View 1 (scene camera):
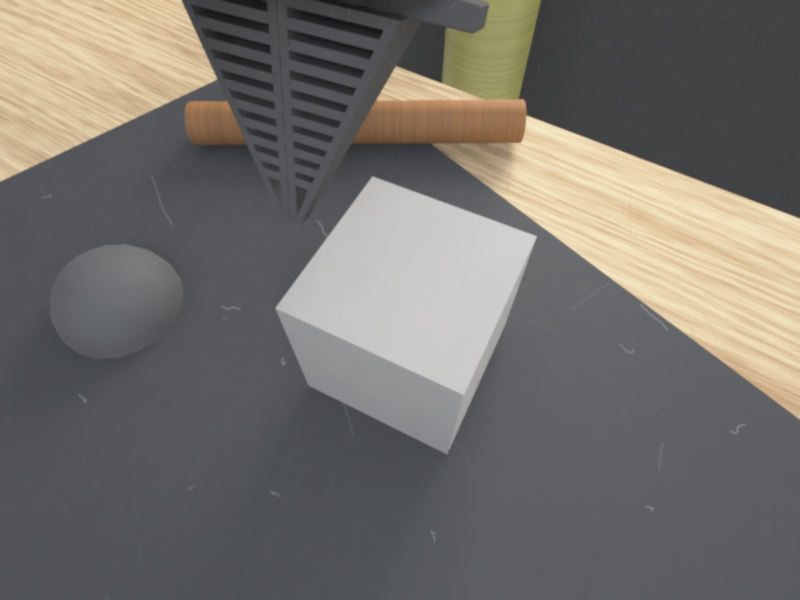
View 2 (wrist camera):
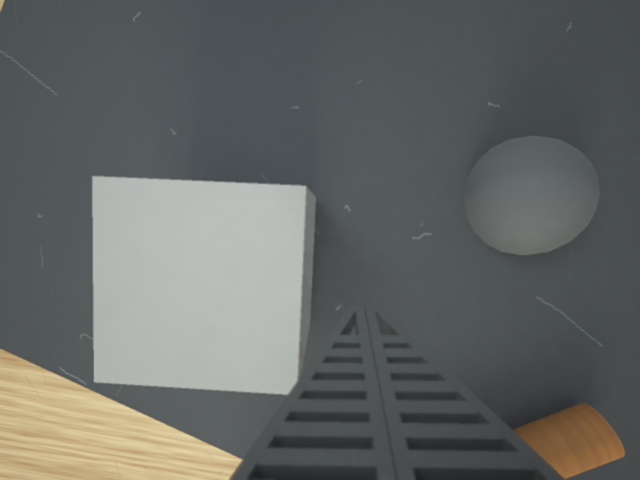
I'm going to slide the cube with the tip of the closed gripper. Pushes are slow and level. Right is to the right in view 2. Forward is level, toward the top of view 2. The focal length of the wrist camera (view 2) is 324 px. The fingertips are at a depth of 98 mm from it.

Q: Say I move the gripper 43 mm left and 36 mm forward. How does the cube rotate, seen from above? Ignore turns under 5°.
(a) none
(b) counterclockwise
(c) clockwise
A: b

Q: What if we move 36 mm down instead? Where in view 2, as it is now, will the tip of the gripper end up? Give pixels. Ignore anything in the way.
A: (355, 284)

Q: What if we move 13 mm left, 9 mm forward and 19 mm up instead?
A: (318, 296)
